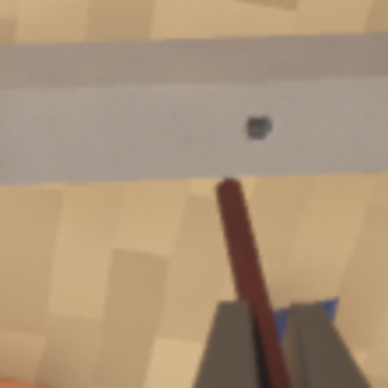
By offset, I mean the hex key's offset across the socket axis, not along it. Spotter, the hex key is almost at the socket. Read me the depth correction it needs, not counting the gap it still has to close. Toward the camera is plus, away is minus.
-4.9 mm

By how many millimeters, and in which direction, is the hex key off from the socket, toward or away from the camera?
4.9 mm toward the camera

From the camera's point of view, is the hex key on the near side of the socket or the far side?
The near side.

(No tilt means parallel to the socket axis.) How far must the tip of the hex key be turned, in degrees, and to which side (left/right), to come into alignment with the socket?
3 degrees, right

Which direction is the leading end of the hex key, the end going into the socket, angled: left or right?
left

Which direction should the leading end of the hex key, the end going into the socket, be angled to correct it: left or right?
right

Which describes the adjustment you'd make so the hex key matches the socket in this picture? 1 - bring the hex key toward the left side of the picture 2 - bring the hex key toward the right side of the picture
2

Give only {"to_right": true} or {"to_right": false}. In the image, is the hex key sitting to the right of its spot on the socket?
{"to_right": false}

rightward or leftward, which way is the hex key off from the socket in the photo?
leftward
